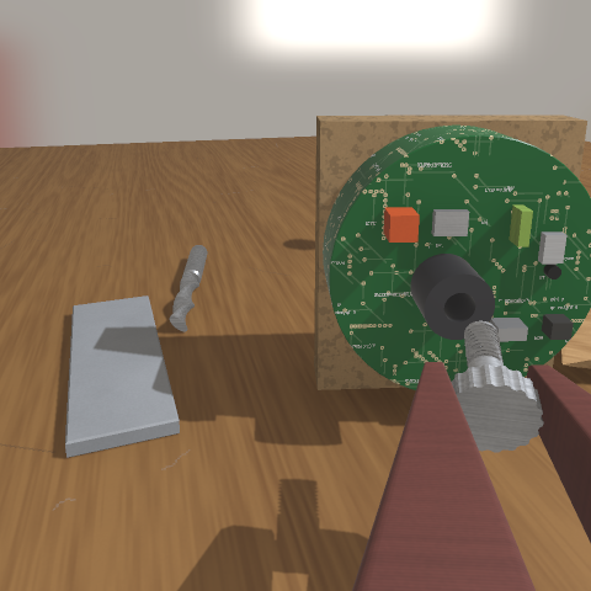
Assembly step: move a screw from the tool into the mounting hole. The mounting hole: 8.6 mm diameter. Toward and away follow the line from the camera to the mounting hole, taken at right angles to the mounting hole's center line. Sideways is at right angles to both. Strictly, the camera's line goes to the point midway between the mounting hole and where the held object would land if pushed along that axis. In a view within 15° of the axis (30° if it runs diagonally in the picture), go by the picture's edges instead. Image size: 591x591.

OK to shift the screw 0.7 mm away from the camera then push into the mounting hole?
Not yet. Swing the screw's rear end 18 deg right, pivoting on its tip. Then make that move, and slide it straight in.
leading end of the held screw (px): [480, 333]
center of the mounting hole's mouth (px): [459, 307]
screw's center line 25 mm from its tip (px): [492, 412]
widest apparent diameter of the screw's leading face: 33 px
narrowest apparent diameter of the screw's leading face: 25 px
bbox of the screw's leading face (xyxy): [464, 320, 497, 345]
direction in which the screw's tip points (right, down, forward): [0.17, -0.47, 0.86]
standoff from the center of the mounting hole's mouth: 15.9 mm
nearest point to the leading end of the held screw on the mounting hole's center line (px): [480, 336]
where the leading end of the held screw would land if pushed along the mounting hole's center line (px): [459, 304]
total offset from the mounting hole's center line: 0.8 mm
